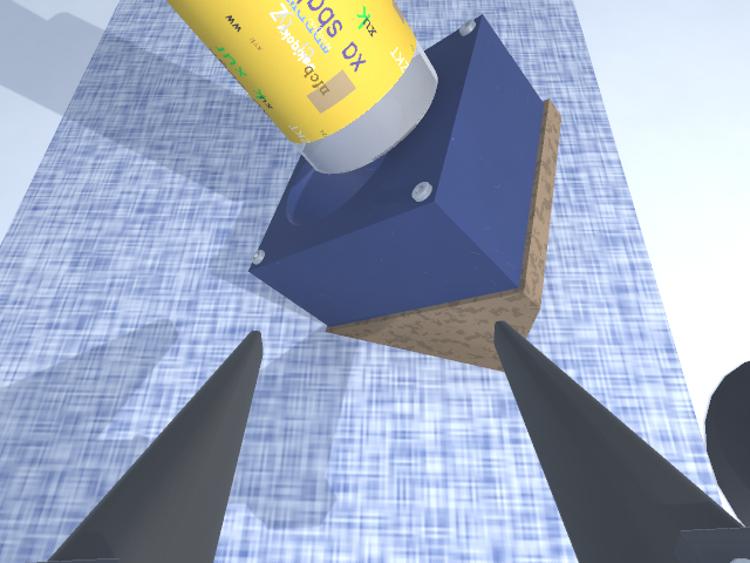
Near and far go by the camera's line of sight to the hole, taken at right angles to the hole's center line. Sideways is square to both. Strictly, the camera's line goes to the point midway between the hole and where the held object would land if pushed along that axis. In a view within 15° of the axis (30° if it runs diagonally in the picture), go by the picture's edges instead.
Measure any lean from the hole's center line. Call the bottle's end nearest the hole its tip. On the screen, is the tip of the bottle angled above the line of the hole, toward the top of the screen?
No
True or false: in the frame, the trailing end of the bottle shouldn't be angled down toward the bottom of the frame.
False
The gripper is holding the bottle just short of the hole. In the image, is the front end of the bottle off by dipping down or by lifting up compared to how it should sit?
down
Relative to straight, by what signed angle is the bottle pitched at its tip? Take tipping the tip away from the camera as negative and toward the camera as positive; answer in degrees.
-4°
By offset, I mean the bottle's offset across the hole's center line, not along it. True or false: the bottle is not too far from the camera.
True
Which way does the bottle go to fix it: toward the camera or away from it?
Away from the camera, 7 mm.
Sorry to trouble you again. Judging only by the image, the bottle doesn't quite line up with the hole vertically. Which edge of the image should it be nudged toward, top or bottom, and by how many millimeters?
Bottom, 21 mm
